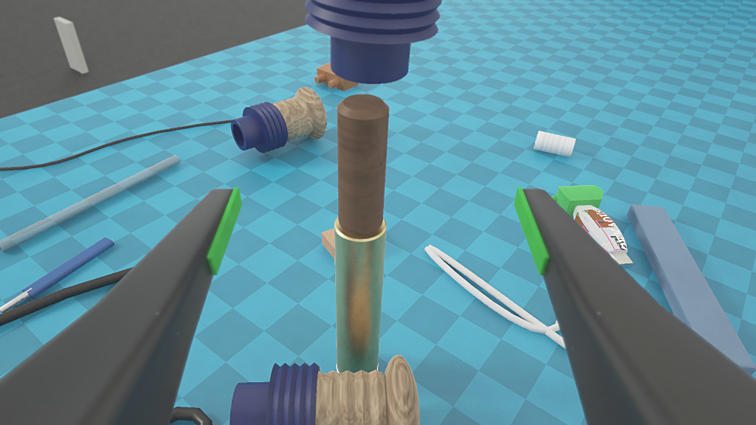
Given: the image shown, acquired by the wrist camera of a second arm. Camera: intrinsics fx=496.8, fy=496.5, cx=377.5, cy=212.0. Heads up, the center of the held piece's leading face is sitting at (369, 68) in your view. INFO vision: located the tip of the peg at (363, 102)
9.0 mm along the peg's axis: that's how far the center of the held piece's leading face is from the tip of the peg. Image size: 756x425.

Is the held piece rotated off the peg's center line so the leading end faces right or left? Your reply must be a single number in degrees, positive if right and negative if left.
-1

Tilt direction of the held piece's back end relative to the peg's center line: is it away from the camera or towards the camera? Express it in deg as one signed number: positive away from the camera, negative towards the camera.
0

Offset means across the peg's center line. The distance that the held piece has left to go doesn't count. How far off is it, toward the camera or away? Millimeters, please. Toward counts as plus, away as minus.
-4.9 mm

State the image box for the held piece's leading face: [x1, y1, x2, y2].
[330, 55, 408, 84]

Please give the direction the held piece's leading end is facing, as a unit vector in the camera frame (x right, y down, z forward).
[-0.05, 0.79, 0.61]

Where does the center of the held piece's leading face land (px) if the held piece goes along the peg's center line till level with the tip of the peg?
(368, 96)

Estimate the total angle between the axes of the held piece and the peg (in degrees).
1°
